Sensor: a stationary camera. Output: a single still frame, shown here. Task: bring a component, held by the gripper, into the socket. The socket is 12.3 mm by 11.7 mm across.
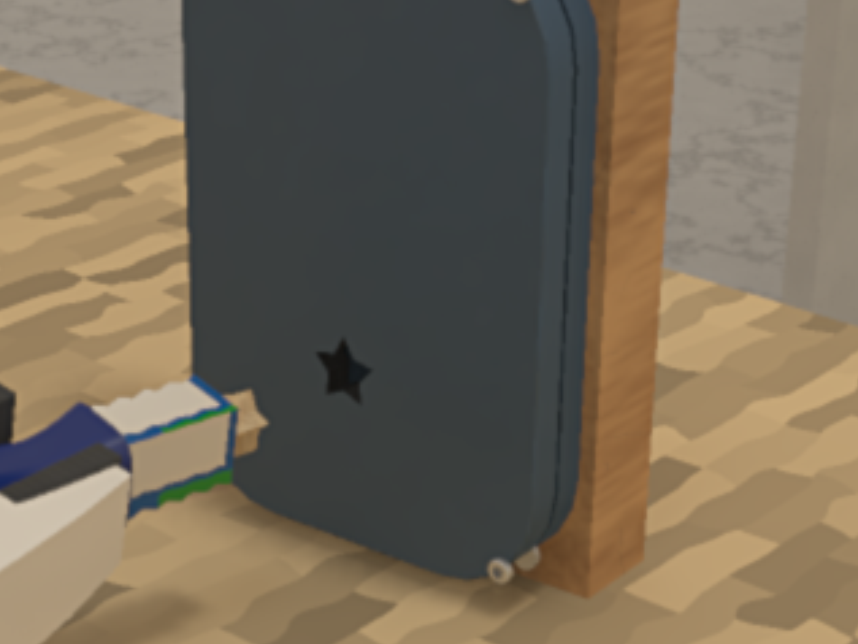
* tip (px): (248, 417)
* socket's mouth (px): (343, 371)
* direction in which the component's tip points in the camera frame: [0.75, -0.26, 0.61]

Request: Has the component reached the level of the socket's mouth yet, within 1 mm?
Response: no
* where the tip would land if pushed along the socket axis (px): (348, 366)
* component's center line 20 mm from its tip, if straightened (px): (161, 461)
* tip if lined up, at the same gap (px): (243, 422)

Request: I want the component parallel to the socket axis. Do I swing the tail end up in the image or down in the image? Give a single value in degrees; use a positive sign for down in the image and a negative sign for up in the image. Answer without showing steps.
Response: 6.9

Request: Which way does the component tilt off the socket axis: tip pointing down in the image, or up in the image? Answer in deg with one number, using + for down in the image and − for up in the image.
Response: 6.9

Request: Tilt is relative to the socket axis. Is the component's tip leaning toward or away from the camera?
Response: It's leaning toward the camera.

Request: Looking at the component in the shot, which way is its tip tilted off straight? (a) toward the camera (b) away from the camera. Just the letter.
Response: a

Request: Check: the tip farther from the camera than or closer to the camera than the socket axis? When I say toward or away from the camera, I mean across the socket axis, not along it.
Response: closer

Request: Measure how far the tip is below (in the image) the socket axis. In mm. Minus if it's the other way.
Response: -0.4

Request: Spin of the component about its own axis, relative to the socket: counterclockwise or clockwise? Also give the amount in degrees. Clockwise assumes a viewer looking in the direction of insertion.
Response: clockwise, 9.5°

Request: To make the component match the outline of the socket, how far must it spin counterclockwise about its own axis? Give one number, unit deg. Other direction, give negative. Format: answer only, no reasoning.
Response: 9.5
